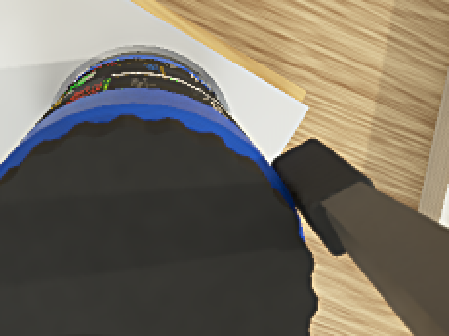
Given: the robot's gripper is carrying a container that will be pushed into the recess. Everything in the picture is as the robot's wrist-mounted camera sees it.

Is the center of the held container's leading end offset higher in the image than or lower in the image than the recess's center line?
Higher
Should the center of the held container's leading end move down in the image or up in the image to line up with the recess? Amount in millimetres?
Down, 1.0 mm
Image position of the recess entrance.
(139, 145)
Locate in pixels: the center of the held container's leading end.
(138, 146)
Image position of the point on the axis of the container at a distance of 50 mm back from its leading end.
(137, 183)
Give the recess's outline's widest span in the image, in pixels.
180 px
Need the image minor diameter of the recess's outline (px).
178 px
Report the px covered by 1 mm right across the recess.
3.0
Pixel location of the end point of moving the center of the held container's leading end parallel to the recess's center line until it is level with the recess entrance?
(138, 142)
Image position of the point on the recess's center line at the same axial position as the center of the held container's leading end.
(139, 149)
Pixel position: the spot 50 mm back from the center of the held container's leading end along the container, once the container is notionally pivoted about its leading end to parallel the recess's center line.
(138, 182)
